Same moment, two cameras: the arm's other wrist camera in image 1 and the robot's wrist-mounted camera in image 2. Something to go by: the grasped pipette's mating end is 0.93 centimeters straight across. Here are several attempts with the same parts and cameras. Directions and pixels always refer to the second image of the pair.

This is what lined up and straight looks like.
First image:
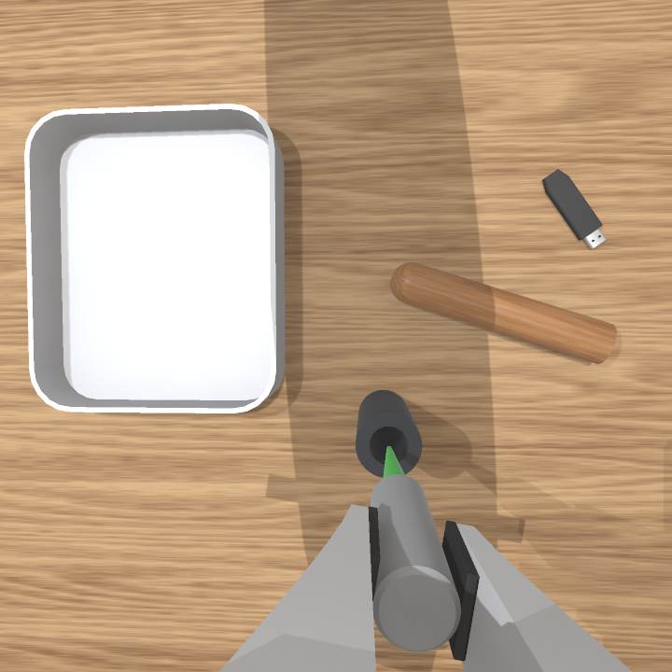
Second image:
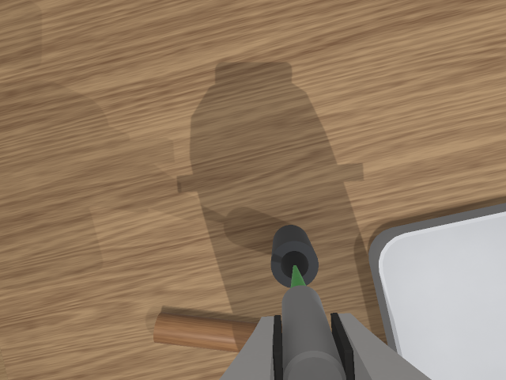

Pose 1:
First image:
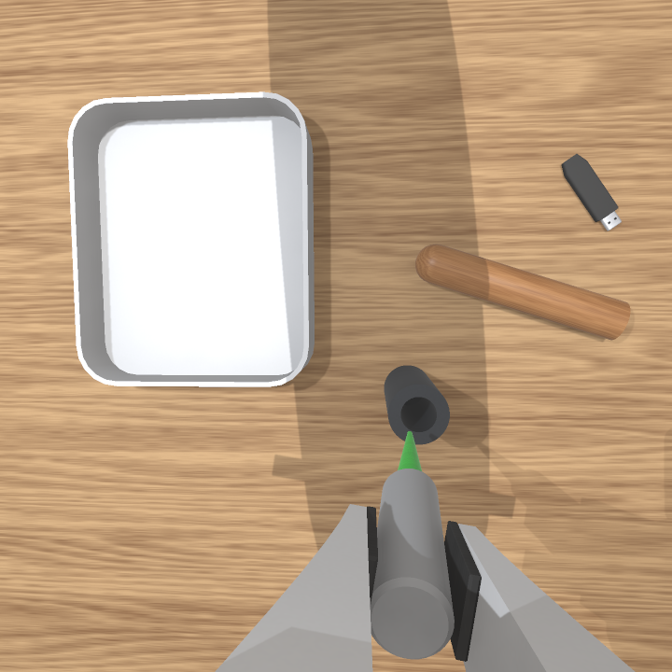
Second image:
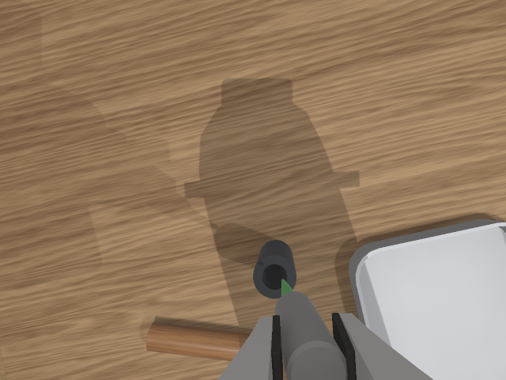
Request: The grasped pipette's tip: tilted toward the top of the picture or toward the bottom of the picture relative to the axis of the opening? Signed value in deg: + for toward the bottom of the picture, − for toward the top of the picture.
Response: +3
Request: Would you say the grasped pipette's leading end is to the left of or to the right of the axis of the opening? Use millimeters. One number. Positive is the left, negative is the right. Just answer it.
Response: -5
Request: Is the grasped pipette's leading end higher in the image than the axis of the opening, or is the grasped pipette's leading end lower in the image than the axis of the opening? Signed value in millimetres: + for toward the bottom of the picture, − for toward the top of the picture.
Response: -3
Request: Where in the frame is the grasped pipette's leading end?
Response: [283, 280]

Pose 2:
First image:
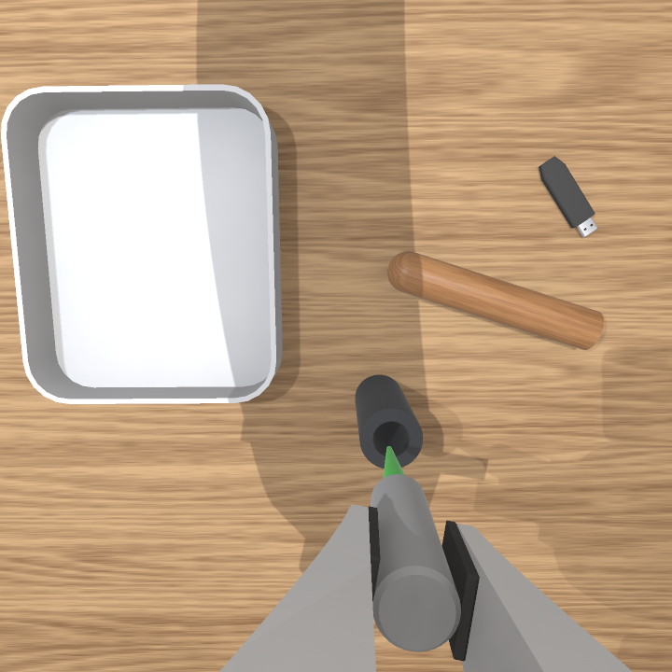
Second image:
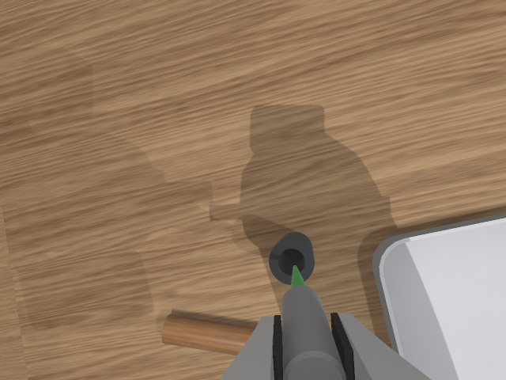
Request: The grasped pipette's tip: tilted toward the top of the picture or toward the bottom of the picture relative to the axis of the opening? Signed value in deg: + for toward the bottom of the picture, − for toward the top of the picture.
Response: -5
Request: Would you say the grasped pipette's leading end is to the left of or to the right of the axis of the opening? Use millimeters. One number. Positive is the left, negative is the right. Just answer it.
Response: -2
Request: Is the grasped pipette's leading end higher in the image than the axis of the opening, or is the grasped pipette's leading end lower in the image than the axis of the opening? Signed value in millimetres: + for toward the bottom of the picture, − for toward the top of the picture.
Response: +1
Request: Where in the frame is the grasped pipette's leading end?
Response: [294, 266]

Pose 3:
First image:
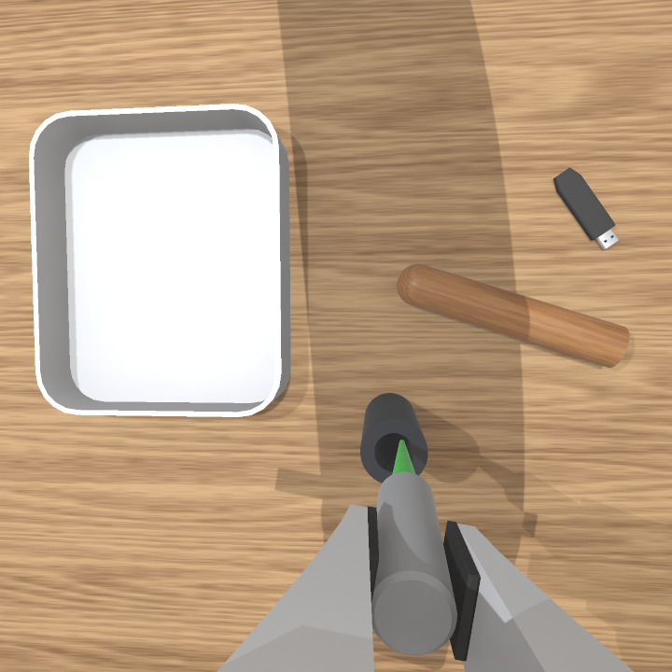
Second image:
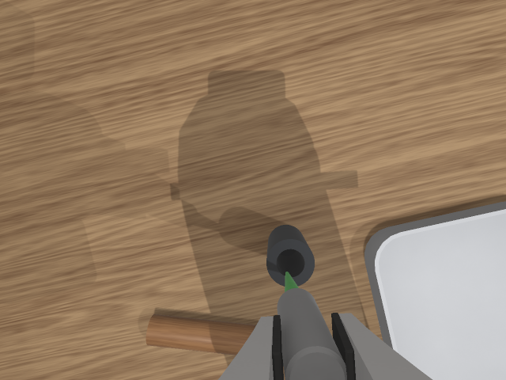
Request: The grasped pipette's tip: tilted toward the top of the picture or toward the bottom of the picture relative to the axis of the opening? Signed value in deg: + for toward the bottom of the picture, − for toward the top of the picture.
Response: +1
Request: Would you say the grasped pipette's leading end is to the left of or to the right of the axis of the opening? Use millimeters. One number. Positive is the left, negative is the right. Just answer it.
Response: +2
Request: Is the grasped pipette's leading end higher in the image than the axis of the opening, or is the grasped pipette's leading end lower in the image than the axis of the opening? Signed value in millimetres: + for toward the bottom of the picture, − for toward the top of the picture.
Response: +5
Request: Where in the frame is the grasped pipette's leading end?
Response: [287, 273]

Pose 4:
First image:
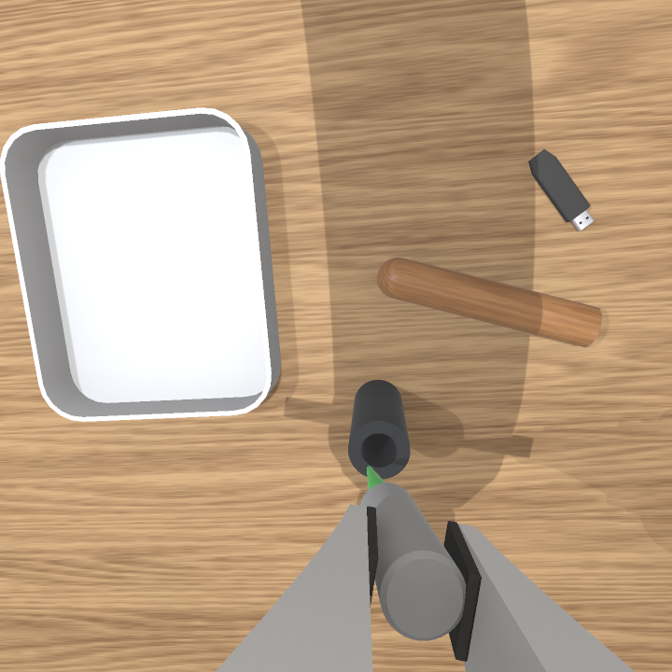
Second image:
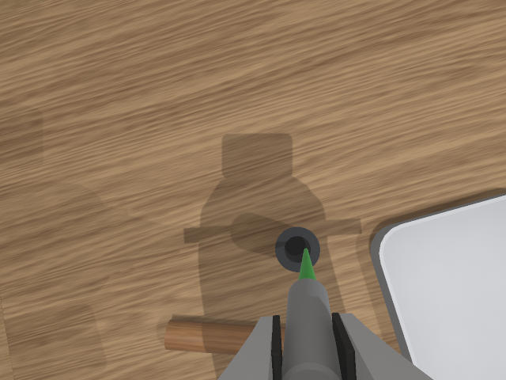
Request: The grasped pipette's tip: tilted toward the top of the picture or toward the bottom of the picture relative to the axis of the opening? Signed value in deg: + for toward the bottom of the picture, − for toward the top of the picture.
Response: -15
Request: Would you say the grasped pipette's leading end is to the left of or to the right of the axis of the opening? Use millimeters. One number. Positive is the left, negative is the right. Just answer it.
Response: -4
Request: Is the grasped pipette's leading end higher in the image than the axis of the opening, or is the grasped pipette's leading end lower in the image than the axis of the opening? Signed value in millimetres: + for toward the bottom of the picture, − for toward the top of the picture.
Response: -1
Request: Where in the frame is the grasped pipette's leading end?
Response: [305, 249]

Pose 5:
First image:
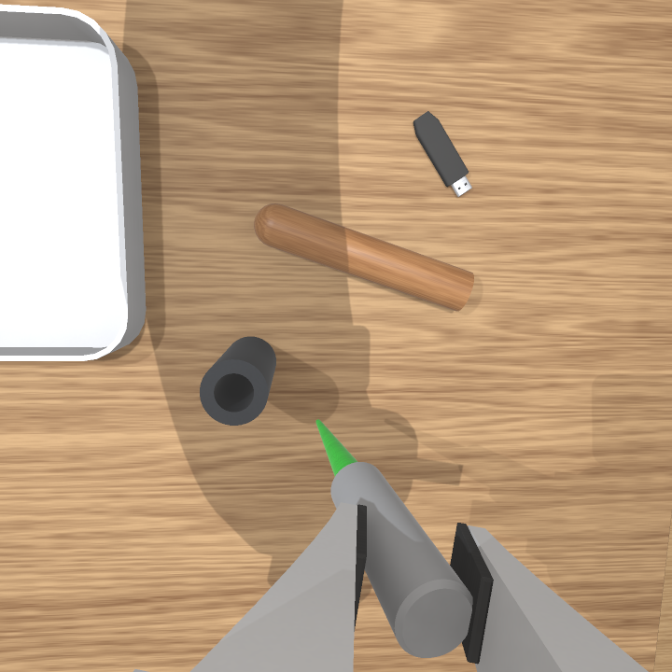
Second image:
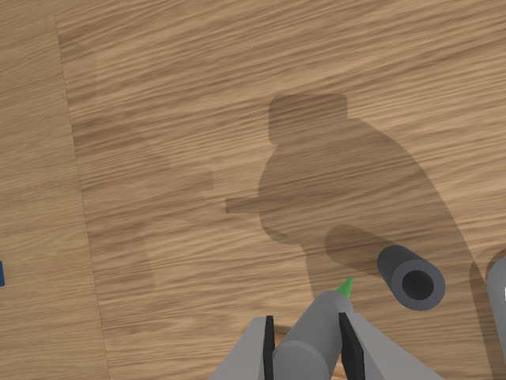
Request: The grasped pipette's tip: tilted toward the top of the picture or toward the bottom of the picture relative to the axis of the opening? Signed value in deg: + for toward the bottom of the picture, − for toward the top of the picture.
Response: -1
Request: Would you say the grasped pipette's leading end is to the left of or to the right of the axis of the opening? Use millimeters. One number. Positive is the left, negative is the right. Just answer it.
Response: +33
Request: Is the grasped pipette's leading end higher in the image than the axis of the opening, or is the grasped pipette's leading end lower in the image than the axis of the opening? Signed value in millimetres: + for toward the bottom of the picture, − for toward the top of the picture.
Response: -3
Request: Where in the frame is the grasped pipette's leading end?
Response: [350, 278]
